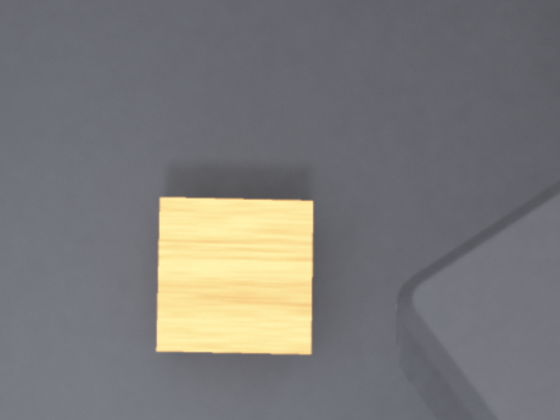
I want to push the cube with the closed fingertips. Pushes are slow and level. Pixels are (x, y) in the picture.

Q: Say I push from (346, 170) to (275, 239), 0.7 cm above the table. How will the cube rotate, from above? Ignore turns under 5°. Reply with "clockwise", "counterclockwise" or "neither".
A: neither
